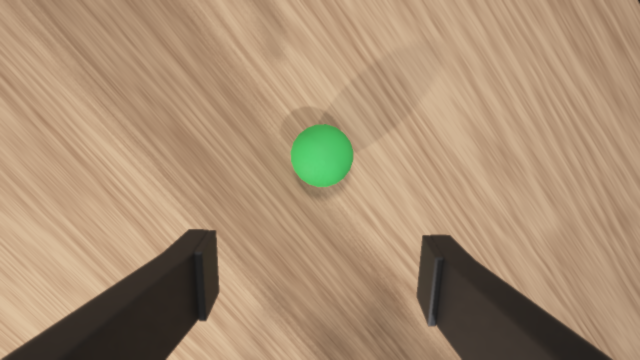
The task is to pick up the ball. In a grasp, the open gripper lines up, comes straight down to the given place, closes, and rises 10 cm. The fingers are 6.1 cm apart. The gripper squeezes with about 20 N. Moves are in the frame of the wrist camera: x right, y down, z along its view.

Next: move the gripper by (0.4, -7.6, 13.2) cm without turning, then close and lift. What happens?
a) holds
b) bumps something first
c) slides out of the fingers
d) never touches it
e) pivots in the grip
d

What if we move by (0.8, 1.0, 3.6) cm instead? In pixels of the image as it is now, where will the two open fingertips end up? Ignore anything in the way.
(260, 267) and (415, 271)

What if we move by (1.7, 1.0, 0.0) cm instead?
(275, 293) and (475, 297)
